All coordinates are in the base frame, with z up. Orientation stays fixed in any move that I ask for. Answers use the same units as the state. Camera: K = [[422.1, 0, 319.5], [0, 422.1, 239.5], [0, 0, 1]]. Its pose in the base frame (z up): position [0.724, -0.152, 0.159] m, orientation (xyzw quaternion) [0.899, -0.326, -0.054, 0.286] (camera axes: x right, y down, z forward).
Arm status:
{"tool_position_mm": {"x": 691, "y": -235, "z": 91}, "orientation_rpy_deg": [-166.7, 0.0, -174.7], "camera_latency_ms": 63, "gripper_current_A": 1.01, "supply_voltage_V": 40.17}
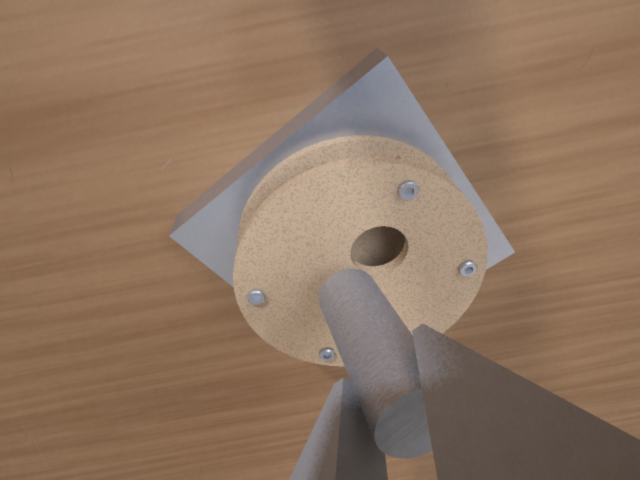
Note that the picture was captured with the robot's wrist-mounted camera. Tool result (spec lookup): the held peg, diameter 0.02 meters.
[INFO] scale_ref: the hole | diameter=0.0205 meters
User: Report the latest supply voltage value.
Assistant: 40.17 V

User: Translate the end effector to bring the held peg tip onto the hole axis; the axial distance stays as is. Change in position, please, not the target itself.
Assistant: {"x": 15, "y": -1, "z": 0}
